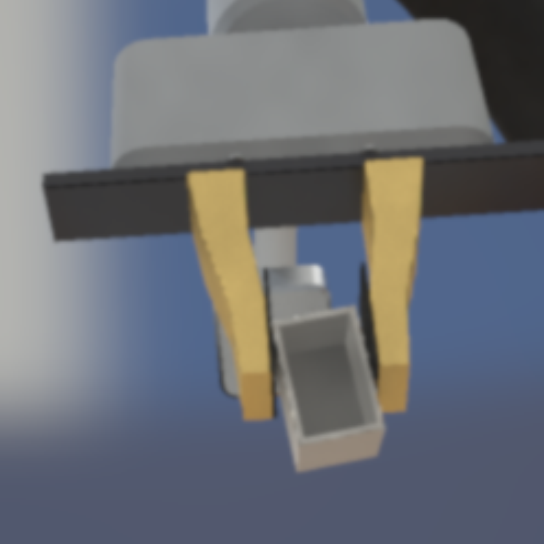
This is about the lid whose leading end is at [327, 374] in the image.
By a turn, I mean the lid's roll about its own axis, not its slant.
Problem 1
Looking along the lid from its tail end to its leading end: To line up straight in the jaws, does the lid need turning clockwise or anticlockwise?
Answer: Anticlockwise

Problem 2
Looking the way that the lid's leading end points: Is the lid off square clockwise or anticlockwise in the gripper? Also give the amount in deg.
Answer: Clockwise, 9 degrees

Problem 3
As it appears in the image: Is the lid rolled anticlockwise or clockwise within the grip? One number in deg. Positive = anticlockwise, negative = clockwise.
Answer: 9
